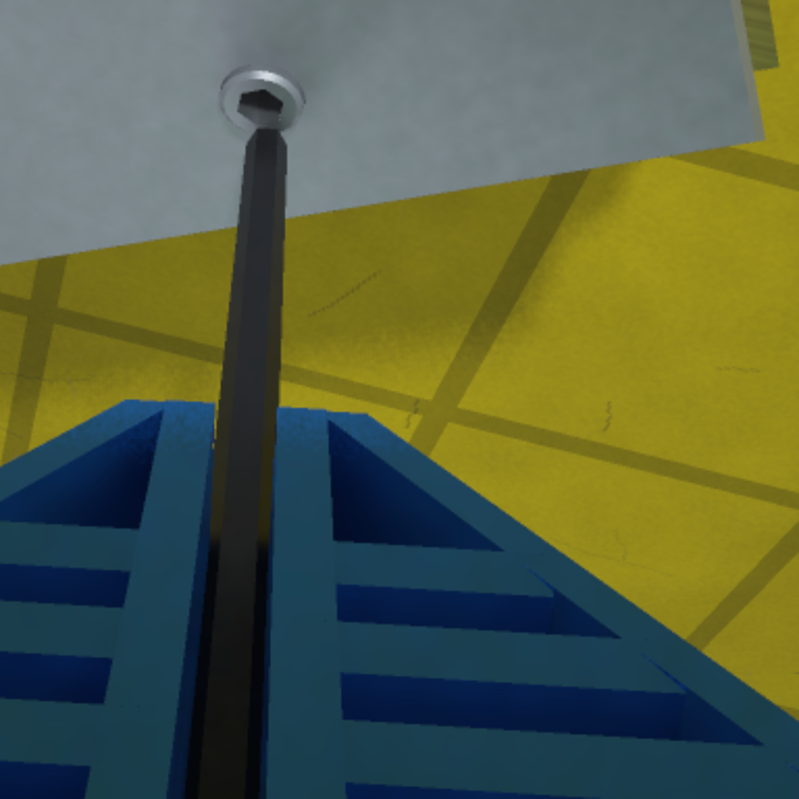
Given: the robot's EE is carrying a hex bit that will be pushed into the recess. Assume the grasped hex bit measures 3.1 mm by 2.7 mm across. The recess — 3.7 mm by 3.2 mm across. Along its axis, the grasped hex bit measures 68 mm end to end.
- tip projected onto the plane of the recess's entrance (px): (267, 138)

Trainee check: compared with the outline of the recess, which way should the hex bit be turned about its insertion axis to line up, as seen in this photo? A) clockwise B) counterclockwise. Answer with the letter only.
B

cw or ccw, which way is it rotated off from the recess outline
cw

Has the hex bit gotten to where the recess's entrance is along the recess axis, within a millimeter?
yes
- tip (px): (266, 143)

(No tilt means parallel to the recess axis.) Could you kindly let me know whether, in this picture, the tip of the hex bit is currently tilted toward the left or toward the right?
The tip is tilted toward the left.

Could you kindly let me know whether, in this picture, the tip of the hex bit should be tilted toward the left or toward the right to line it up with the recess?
The tip should be tilted toward the right.
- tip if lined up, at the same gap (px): (259, 112)
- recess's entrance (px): (260, 107)
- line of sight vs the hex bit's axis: 23°

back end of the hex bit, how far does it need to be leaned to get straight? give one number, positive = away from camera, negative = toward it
+21°

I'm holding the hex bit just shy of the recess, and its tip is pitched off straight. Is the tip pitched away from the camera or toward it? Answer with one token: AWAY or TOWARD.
AWAY

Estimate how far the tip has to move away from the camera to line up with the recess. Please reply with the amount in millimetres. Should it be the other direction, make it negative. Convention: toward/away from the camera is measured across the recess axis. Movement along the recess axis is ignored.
-3.0

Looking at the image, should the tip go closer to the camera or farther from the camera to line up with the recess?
closer
